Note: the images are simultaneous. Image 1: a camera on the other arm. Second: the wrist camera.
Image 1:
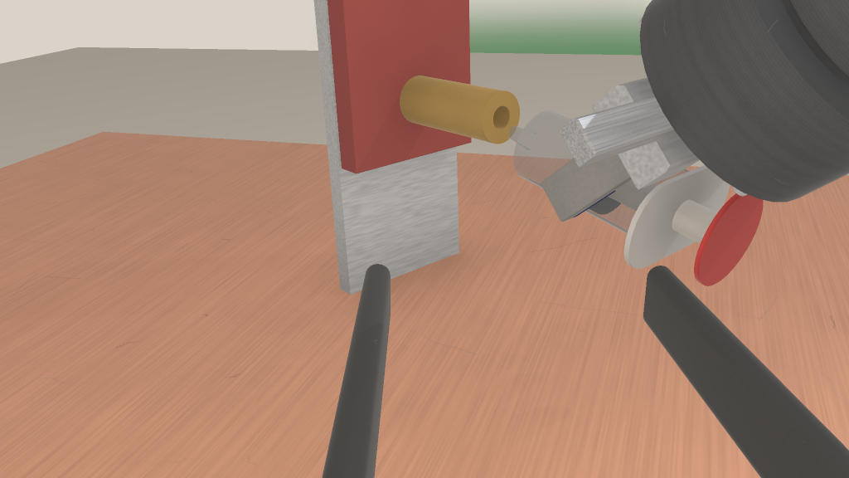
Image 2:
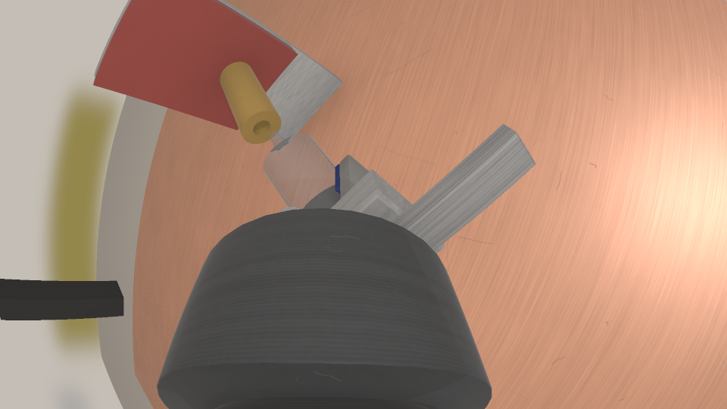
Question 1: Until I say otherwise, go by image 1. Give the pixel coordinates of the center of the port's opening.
[501, 117]
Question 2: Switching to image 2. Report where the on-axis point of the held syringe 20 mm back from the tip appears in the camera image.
[299, 170]
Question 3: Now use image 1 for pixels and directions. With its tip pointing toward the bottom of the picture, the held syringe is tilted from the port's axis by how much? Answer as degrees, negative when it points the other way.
-10
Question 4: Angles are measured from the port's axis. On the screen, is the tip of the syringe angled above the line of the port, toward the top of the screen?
Yes
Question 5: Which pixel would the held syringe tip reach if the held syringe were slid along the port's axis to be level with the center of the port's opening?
[503, 130]
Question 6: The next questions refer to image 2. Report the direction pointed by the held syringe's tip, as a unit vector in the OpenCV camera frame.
[-0.61, -0.77, 0.22]
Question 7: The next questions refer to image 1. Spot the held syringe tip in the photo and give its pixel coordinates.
[512, 132]
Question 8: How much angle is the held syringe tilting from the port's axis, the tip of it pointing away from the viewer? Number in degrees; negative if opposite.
-4
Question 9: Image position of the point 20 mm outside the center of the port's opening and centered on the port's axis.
[547, 127]
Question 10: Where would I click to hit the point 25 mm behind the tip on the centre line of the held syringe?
[570, 160]
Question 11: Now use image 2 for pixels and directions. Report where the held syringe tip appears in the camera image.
[274, 135]
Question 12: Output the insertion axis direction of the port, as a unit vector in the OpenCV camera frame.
[-0.52, -0.76, 0.38]
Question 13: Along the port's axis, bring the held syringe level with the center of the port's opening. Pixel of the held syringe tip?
[270, 128]
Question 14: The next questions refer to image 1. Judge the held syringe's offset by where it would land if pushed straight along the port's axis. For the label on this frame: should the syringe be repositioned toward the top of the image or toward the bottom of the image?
Top
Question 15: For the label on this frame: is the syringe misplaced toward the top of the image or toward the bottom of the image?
Bottom
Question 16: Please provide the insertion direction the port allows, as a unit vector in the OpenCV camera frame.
[-0.64, -0.27, 0.72]
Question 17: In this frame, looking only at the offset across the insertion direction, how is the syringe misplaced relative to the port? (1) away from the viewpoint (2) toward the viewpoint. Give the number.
1
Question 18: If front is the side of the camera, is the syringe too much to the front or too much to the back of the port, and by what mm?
Too much to the back, 2.5 mm.
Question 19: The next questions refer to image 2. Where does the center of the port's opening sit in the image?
[261, 127]
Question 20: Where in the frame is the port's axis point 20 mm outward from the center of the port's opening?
[279, 161]
